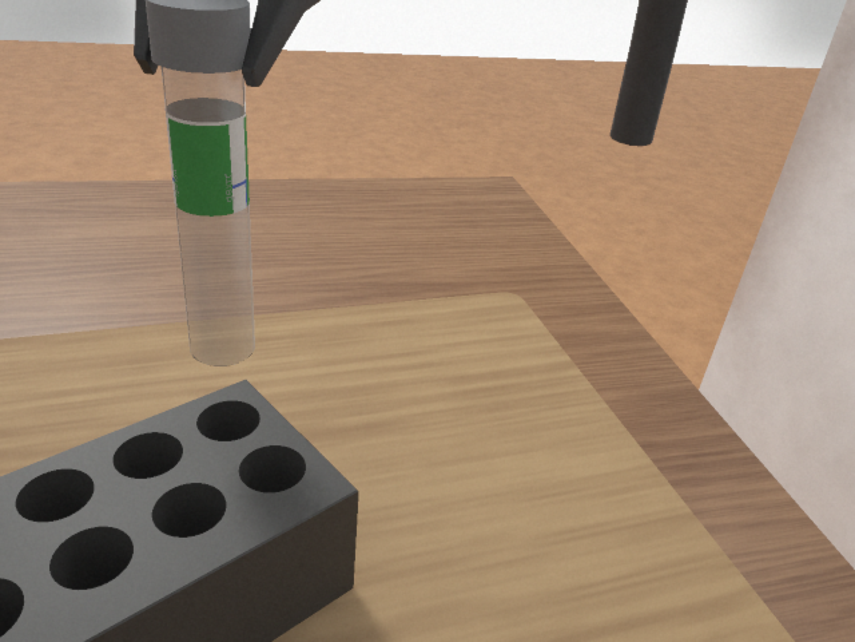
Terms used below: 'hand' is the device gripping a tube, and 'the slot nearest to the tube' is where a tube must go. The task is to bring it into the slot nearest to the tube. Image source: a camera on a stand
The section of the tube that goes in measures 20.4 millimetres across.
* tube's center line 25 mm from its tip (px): (218, 282)
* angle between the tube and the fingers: 52°
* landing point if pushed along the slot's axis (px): (228, 420)
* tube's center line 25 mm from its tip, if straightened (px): (217, 282)
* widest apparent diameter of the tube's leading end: 59 px
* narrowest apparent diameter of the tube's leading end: 33 px
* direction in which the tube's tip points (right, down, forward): [-0.10, 0.83, 0.55]
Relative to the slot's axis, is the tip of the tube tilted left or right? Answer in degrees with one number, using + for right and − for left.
0
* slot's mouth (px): (228, 420)
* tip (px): (222, 349)
